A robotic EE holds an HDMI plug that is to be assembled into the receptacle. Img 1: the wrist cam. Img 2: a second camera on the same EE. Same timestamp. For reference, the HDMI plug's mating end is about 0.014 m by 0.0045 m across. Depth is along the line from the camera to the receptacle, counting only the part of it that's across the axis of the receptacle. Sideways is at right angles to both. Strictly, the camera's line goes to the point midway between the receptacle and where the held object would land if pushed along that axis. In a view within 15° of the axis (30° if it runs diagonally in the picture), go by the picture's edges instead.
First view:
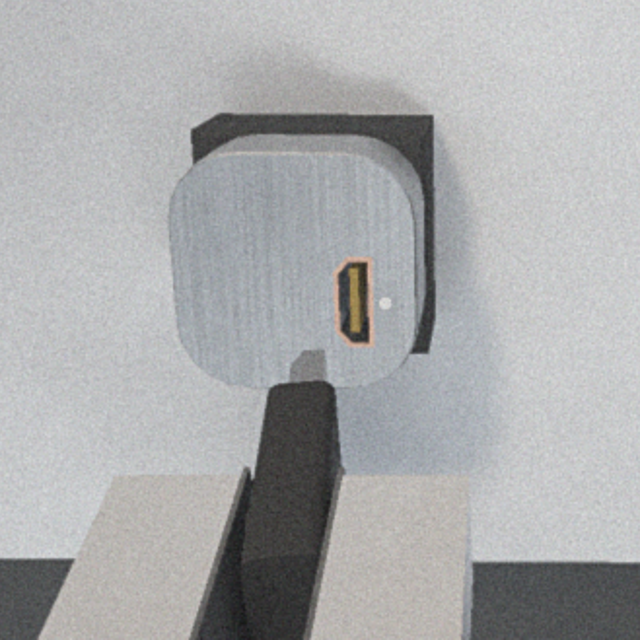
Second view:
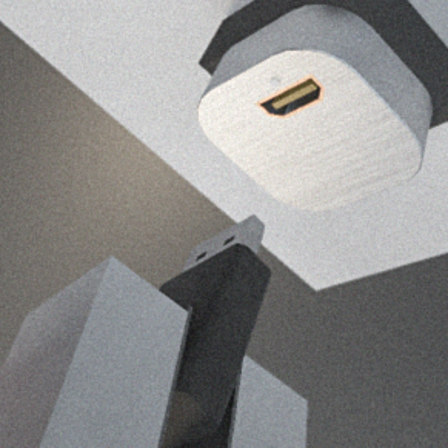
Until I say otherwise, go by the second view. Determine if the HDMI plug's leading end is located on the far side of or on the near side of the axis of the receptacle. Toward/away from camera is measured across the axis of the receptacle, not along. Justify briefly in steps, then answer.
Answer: The second view: tip at (232, 239), receptacle at (292, 99)
The first view: tip at (311, 393), receptacle at (353, 302)
Let g be the gap along the axis, d the offset away from the second view's camera, and s the offset to the right in the second view
s ≈ -0.5 mm
In the second view it looks 24.9 mm out along the axis: 0.72 g + 0.69 d = 24.9
In the first view it looks 12.8 mm out along the axis: 0.4 g - 0.53 d + 0.75 s = 12.8
Solving: g = 33.9 mm, d = 0.7 mm
Answer: Far side
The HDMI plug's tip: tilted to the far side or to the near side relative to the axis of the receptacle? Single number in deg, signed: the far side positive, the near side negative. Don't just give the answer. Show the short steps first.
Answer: If it were straight, the HDMI plug would be seen about 58° from end-on
It's seen about 44° from end-on
Its back end leans 58 - 44 = 14° to the near side, so its tip points to the far side
Answer: 14
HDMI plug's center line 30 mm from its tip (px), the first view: (292, 583)
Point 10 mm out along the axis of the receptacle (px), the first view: (343, 326)
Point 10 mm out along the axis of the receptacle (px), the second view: (278, 135)
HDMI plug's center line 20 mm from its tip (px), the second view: (191, 335)
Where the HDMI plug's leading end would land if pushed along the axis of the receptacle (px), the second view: (289, 101)
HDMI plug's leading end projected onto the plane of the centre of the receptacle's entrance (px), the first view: (353, 297)
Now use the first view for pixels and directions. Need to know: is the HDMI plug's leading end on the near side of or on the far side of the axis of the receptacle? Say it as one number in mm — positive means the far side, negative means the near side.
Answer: -0.9
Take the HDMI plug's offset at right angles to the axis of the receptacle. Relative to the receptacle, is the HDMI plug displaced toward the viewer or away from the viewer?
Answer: Toward the viewer
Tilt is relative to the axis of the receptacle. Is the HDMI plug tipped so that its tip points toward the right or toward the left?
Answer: Its tip points toward the left.
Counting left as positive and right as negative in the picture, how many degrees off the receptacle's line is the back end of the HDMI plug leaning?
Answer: -11°
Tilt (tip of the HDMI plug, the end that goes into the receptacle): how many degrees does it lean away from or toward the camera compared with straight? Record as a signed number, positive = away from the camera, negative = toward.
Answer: -8°
